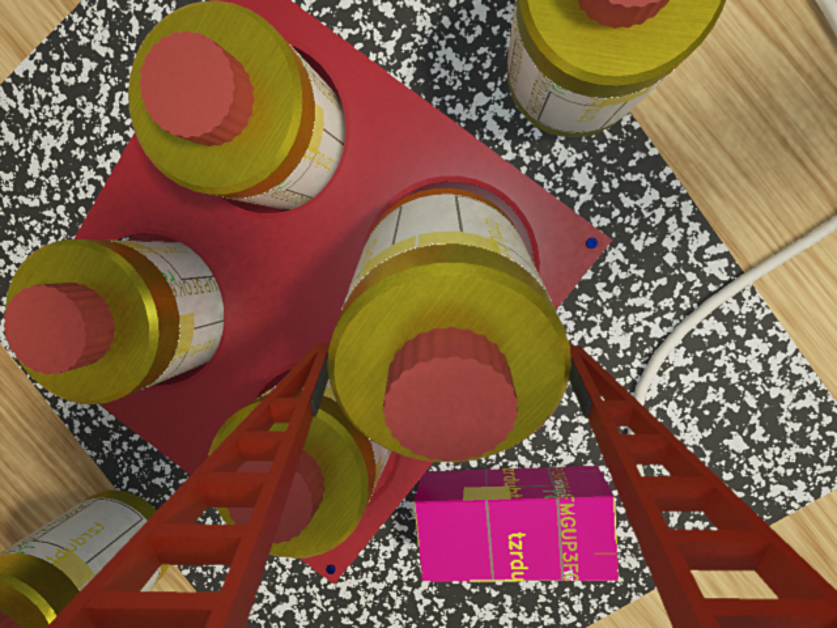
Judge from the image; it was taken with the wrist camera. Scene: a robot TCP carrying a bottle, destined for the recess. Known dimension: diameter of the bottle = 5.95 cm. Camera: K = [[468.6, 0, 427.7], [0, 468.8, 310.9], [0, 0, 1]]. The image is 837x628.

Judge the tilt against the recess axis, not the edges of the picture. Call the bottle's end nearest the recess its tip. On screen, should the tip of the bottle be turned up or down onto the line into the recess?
down

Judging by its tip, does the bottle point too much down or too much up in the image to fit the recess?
up

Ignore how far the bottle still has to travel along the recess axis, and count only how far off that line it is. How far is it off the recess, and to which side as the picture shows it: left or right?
1 mm to the left

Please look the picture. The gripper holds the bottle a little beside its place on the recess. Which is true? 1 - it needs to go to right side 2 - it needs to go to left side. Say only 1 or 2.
1

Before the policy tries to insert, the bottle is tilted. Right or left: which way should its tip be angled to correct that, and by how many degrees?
Right, 5 degrees

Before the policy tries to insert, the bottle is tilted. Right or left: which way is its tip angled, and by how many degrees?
Left, 5 degrees
